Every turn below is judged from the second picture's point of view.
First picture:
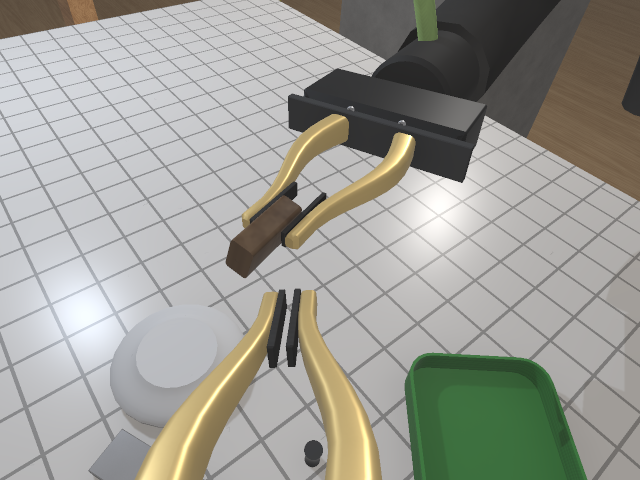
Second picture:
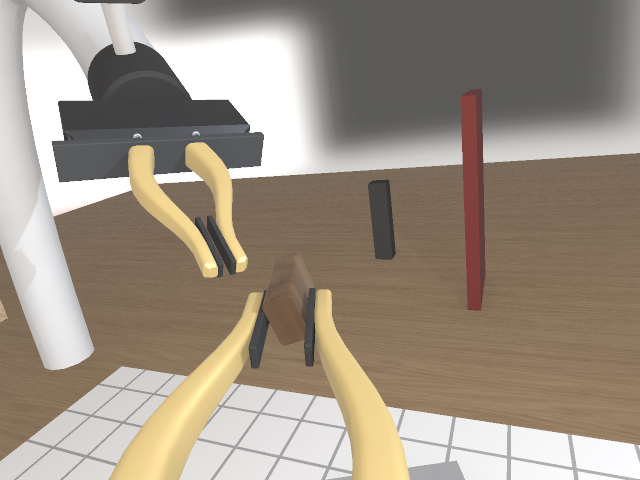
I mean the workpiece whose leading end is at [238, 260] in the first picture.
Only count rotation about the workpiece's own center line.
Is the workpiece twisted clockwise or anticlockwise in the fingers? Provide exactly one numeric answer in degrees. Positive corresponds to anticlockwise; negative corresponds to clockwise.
19
